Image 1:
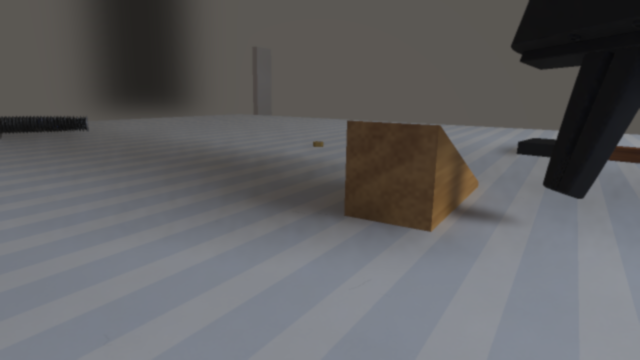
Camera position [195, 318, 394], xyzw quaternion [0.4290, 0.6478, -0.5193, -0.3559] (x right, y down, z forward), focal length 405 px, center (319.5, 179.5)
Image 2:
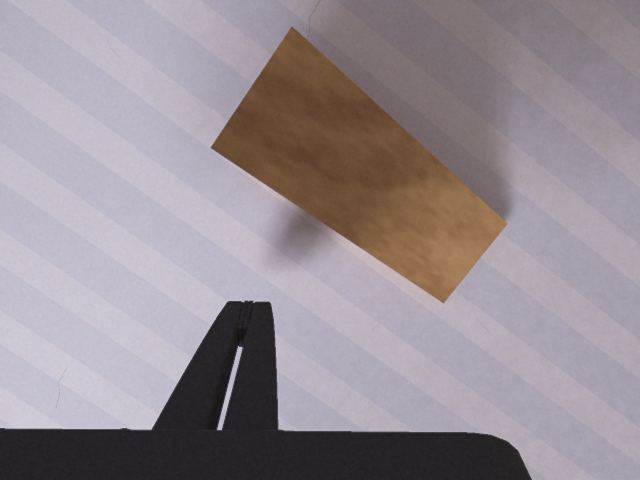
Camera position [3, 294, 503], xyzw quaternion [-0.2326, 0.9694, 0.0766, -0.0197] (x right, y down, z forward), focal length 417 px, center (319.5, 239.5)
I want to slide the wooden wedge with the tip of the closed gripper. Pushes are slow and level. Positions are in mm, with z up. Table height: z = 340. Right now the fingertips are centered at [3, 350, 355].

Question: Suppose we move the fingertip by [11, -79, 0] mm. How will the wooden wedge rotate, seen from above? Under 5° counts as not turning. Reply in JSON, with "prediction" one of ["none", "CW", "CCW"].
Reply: {"prediction": "CW"}

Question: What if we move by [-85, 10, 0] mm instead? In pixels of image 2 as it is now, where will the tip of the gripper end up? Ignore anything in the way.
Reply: [436, 426]

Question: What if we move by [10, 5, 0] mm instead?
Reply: [220, 310]

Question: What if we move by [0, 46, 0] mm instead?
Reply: [198, 411]

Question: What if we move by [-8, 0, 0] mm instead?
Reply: [269, 319]

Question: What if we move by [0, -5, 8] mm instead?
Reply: [252, 303]
